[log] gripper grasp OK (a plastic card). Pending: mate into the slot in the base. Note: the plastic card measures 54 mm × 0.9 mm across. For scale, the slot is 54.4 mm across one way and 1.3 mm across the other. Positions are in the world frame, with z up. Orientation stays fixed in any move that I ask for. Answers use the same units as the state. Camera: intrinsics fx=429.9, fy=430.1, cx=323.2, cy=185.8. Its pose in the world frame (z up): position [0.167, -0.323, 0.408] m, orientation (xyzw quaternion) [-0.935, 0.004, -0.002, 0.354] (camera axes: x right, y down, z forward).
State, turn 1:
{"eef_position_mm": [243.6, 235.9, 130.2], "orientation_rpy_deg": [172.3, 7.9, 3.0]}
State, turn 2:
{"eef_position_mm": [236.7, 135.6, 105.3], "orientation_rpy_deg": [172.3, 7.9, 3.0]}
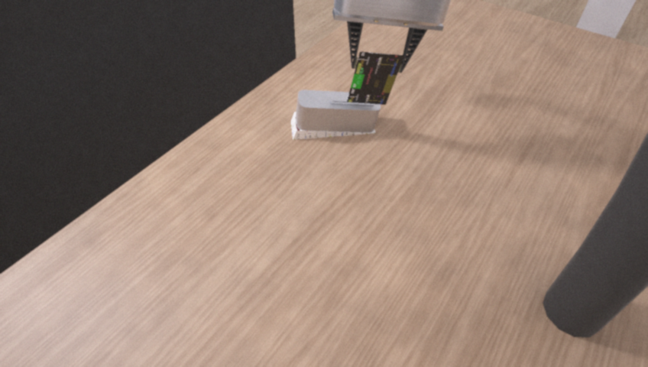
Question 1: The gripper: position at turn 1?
[243.6, 235.9, 130.2]
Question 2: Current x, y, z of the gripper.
[236.7, 135.6, 105.3]
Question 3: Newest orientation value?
[172.3, 7.9, 3.0]
